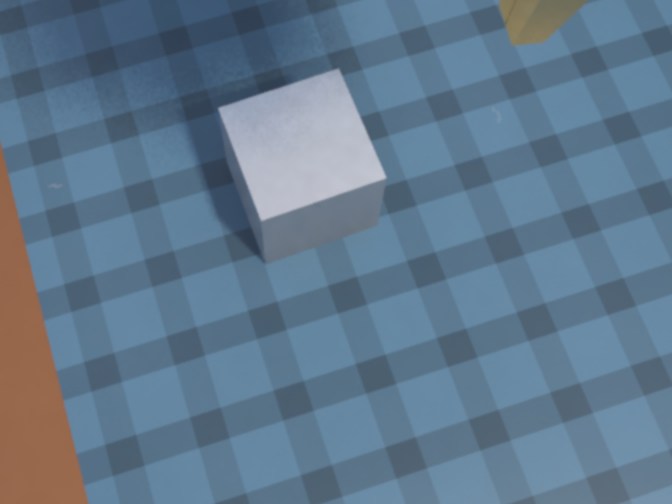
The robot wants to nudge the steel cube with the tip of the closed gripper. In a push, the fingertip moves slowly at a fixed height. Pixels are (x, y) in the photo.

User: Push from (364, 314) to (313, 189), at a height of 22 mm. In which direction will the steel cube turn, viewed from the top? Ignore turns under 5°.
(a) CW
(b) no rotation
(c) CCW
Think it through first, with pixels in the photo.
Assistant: In the photo, it goes mostly up.
The center of mass is at (301, 169). Projected to the push's height, it's at (301, 159).
The push's line passes through the center of mass.
Pushing up, through the center of mass, slides it with almost no turn.
Answer: b
